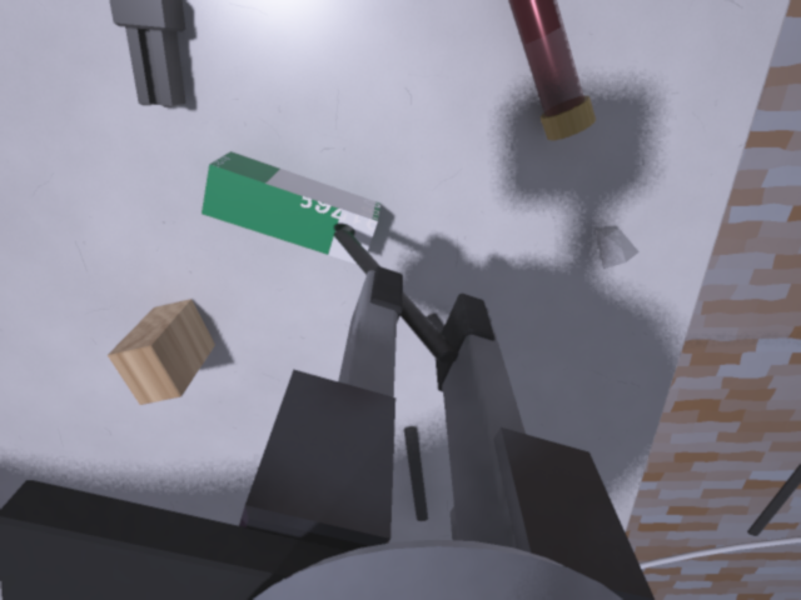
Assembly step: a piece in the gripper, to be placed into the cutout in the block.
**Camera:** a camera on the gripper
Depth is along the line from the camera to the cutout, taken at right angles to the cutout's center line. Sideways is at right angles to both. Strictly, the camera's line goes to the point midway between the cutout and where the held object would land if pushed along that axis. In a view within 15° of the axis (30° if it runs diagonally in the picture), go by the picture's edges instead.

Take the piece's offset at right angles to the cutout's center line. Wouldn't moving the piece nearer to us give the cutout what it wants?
No
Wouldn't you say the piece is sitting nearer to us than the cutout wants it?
Yes
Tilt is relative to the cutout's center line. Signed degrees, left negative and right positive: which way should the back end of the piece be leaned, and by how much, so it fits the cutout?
-29°
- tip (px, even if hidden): (342, 234)
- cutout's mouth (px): (344, 230)
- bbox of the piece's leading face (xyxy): [334, 230, 350, 238]
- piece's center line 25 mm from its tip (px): (368, 264)
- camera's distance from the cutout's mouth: 20.0 cm
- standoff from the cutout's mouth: 7.4 mm
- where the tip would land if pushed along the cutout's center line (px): (344, 228)
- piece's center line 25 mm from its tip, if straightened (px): (333, 259)
